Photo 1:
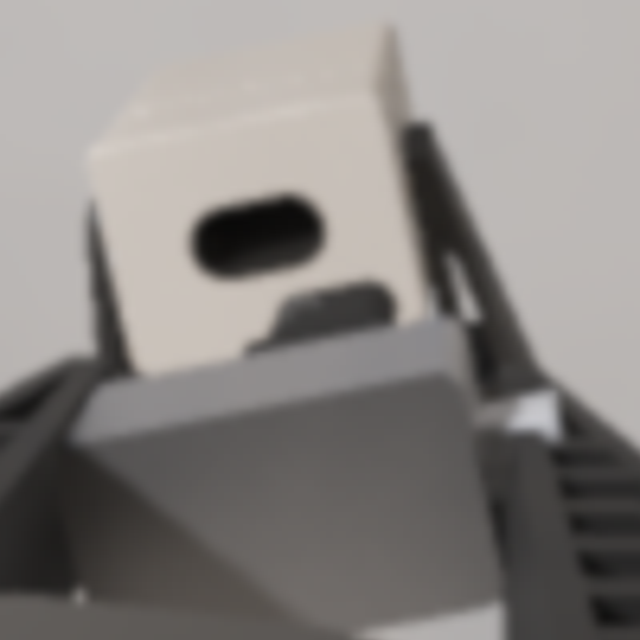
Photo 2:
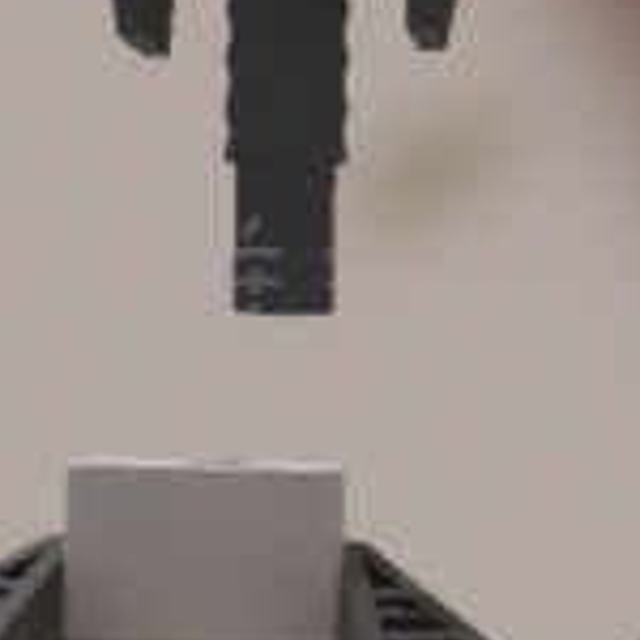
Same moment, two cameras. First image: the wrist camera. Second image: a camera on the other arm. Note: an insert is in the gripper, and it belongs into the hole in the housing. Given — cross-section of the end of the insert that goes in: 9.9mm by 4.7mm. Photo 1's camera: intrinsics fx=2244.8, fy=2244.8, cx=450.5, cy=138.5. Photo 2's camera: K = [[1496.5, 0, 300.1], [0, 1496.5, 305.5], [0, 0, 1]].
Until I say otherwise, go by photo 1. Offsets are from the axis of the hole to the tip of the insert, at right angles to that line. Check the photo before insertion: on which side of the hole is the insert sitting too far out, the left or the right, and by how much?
The right, 7 mm
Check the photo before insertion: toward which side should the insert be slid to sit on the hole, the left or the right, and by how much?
The left, 7 mm
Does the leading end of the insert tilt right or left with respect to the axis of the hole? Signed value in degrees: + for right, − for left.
1
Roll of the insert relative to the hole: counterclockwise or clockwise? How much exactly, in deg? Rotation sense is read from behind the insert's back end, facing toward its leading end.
0°
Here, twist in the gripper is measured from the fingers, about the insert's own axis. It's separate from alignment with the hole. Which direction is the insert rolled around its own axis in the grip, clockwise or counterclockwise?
counterclockwise
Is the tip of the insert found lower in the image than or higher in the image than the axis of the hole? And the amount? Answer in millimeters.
lower, 3 mm
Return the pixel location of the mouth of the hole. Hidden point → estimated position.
[258, 237]
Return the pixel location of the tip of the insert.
[337, 313]
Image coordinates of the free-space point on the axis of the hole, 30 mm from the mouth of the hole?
[224, 334]
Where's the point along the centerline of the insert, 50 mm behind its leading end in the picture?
[278, 525]
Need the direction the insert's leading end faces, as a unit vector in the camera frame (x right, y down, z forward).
[0.02, -0.16, 0.99]
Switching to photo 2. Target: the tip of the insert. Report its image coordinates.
[283, 312]
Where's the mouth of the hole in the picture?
[210, 463]
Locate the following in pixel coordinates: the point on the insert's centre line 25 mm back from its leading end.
[287, 60]
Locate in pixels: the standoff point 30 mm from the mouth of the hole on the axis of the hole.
[220, 162]
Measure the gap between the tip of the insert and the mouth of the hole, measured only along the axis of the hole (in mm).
15 mm
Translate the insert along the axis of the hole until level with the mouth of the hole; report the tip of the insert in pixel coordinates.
[279, 466]
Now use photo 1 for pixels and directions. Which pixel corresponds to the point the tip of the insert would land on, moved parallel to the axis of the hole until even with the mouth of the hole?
[345, 267]
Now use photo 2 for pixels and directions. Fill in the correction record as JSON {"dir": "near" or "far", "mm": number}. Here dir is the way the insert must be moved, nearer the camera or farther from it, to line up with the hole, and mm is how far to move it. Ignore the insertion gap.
{"dir": "far", "mm": 4}
